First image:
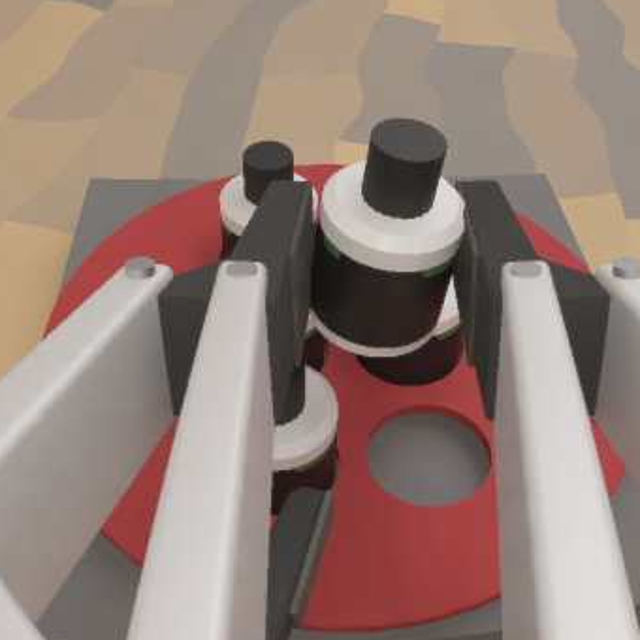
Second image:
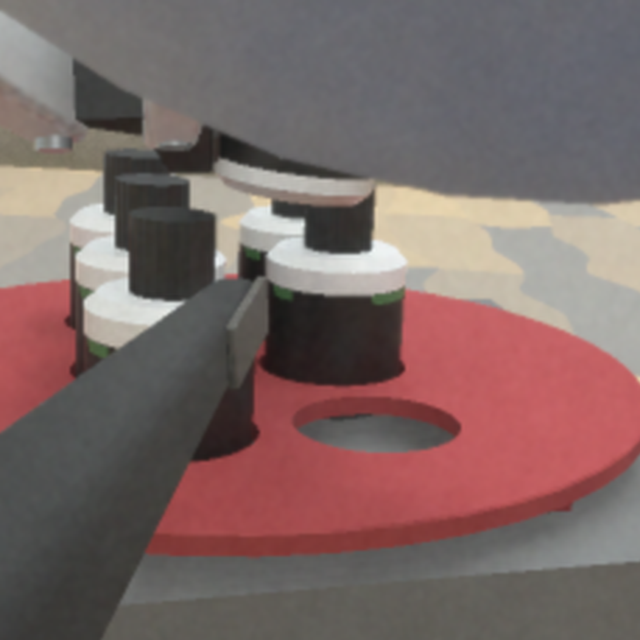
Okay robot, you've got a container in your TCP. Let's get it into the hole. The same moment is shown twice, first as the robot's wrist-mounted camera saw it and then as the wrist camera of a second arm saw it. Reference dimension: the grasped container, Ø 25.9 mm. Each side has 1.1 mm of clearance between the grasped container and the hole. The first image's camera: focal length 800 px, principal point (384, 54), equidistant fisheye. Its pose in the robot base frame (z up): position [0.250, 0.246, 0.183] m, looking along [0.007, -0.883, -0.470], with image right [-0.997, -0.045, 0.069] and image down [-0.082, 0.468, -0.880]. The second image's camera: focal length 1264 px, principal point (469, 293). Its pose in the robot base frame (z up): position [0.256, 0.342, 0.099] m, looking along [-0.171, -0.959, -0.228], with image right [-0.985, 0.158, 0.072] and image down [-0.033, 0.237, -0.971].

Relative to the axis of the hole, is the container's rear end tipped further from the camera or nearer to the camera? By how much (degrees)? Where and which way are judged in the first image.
Further, 1 degree
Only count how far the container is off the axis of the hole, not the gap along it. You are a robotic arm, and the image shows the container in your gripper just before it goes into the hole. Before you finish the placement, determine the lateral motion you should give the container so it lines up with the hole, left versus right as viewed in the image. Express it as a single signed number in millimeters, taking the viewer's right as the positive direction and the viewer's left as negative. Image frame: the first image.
+16 mm
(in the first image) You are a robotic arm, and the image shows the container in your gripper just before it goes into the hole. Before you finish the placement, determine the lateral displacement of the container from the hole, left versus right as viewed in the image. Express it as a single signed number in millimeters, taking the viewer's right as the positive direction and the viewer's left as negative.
-16 mm
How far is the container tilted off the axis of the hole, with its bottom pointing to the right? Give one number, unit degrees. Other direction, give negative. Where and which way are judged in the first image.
-5
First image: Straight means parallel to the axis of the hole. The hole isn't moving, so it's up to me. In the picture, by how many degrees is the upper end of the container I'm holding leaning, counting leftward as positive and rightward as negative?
-5°
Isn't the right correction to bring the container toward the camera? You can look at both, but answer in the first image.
Yes
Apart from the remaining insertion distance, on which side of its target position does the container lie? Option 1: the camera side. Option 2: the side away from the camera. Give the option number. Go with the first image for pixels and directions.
2
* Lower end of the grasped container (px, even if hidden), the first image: (371, 313)
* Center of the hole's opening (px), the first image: (429, 453)
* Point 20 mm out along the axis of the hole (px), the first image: (439, 401)
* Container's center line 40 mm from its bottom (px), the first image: (407, 149)
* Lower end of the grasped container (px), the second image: (291, 192)
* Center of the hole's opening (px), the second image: (377, 422)
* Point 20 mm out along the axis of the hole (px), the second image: (384, 306)
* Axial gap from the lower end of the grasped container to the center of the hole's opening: 37 mm
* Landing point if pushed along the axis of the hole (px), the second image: (283, 406)
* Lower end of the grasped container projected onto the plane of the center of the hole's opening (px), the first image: (362, 421)
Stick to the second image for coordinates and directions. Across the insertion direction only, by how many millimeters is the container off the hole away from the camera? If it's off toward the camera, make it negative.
+7 mm
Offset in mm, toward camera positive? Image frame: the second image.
-7 mm
